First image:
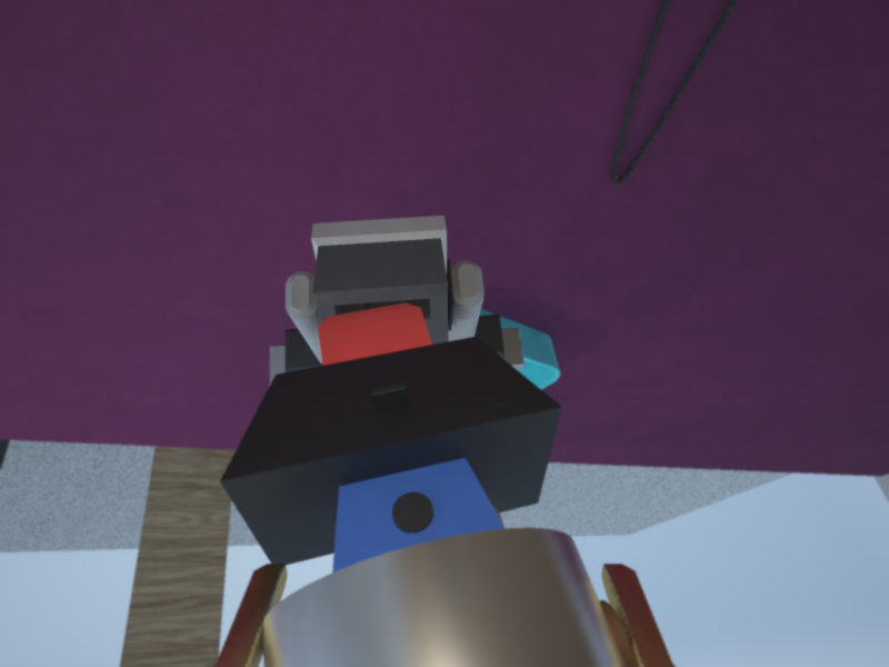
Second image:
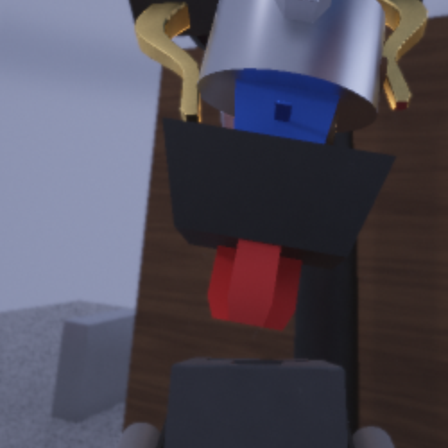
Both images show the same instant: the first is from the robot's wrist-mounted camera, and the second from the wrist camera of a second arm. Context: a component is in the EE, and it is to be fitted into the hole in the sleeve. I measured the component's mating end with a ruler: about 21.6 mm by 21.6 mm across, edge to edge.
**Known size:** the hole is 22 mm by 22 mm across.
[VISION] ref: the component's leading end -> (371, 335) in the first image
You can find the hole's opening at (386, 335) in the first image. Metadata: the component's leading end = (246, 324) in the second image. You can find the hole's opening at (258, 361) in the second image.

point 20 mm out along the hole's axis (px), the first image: (388, 400)
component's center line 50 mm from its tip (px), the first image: (417, 547)
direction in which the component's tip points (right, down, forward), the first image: [-0.24, -0.71, 0.67]
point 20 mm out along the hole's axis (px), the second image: (260, 262)
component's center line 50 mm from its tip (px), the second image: (281, 126)
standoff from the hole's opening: 7.3 mm
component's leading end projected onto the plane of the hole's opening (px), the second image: (245, 359)
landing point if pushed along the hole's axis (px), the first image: (371, 313)
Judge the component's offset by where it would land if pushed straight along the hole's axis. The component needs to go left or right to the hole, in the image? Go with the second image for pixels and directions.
Right
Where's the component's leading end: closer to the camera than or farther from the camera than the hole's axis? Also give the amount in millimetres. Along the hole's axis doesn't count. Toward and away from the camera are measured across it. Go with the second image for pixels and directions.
farther, 7.8 mm
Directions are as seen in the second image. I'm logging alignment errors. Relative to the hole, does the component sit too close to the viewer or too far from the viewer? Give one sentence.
It sits too far from the viewer.
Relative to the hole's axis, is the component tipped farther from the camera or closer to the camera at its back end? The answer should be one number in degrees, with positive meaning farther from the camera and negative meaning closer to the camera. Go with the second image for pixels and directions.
-1
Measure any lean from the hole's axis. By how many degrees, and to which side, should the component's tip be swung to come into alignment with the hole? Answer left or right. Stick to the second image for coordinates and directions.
9 degrees, right
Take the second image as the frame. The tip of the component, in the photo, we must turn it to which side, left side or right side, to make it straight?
right
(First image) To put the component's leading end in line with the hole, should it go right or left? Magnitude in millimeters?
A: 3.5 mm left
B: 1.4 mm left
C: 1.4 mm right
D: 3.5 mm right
D
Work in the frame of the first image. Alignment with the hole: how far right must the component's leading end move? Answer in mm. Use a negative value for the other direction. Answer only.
3.5
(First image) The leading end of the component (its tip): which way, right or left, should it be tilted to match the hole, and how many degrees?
Right, 9°
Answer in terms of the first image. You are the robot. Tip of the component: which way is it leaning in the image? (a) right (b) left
b
